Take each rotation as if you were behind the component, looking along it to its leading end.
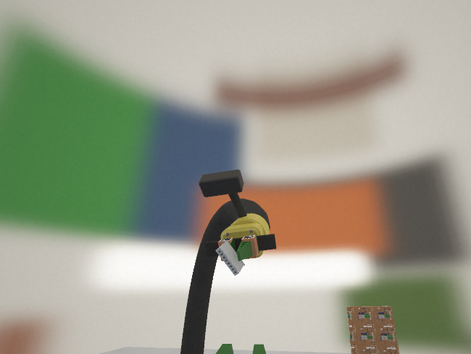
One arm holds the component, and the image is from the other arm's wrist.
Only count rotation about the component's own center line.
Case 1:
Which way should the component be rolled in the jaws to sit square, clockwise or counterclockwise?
counterclockwise
